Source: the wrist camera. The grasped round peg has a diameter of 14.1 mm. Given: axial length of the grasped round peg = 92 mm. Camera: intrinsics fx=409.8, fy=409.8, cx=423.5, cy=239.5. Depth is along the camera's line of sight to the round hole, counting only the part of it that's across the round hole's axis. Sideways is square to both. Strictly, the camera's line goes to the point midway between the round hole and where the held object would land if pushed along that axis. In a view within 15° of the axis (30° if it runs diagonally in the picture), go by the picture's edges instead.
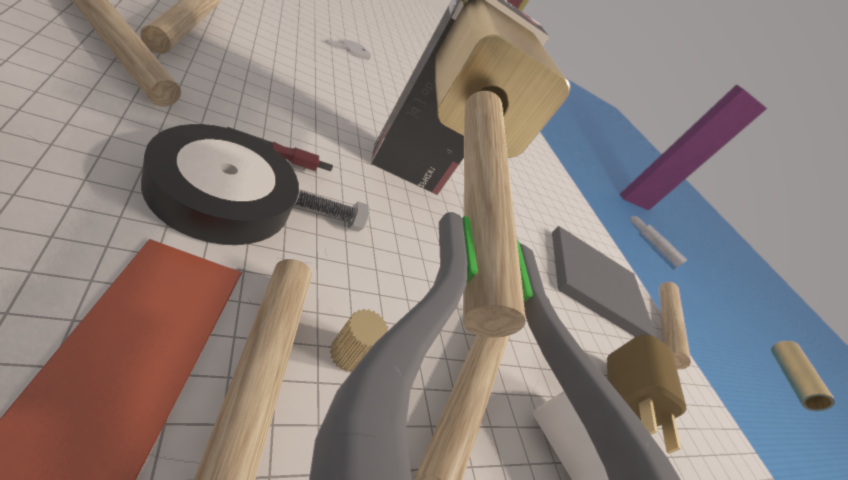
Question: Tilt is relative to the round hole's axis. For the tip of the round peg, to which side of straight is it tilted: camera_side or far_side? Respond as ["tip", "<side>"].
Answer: ["tip", "camera_side"]
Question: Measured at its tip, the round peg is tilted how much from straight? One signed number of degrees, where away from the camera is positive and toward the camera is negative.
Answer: -5°
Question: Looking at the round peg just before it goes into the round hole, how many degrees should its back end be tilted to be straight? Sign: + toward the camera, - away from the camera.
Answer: +5°
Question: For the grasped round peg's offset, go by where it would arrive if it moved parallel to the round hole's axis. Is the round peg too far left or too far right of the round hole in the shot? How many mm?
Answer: Left, 2.7 mm
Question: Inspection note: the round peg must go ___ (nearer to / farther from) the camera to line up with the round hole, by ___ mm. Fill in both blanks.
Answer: Farther from, 3.3 mm
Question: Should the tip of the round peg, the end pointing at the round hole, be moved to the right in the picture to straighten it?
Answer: No
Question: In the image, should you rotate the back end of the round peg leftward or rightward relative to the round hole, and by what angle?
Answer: Rightward, 6°
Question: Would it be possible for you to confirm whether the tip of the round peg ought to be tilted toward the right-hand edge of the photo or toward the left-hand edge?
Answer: It ought to be tilted toward the left-hand edge.
